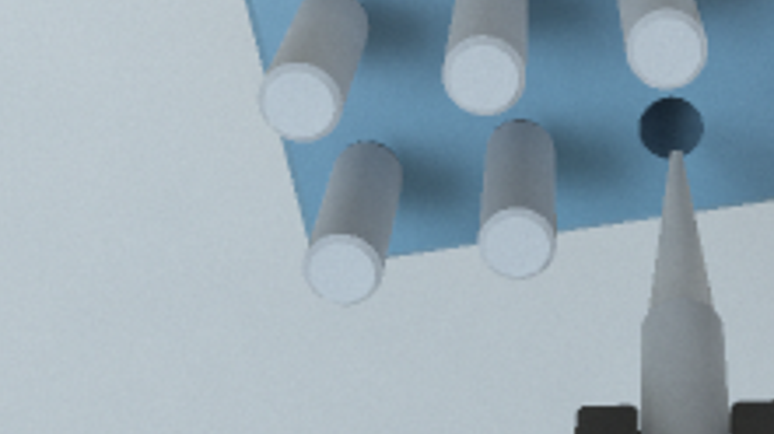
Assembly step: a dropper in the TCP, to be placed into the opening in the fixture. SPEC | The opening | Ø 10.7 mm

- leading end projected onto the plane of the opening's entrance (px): (670, 126)
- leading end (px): (676, 155)
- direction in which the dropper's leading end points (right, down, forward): [-0.04, -0.61, 0.79]

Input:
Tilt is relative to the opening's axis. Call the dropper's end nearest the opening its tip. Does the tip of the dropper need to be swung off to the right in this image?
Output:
No.
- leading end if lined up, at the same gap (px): (677, 156)
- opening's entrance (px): (671, 128)
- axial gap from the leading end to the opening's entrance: 13.5 mm

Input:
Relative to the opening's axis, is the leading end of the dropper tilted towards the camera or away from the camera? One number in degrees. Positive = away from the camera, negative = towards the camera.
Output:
-9

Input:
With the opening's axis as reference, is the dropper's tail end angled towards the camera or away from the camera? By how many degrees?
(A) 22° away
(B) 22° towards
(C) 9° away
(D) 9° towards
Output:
C
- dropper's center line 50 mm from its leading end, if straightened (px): (704, 287)
